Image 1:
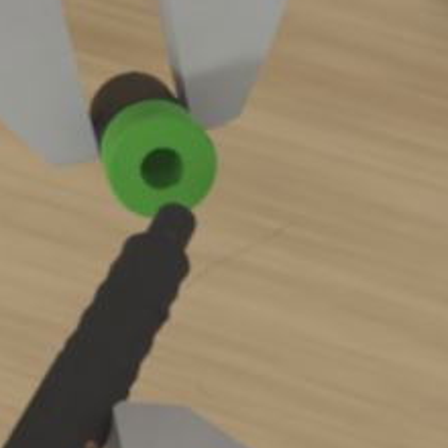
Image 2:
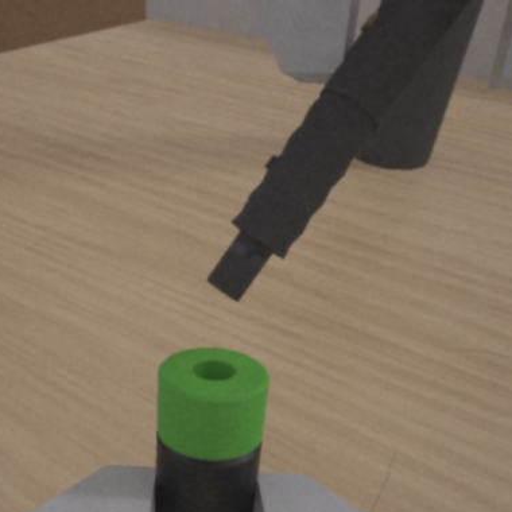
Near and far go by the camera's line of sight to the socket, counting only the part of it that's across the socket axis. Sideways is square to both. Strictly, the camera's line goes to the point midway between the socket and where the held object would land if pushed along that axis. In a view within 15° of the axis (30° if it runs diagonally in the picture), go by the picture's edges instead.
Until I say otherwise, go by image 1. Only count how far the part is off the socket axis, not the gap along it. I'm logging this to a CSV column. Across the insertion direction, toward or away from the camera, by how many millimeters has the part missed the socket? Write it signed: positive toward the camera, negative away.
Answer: -2.5

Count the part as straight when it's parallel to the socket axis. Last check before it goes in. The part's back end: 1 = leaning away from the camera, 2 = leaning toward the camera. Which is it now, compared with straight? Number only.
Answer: 1

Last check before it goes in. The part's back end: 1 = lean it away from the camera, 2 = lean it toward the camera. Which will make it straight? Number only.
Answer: 2

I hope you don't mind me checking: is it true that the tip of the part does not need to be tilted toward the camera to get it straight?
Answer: Yes

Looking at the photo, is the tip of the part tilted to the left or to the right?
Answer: To the right.

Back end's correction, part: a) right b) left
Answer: a

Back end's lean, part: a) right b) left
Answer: b
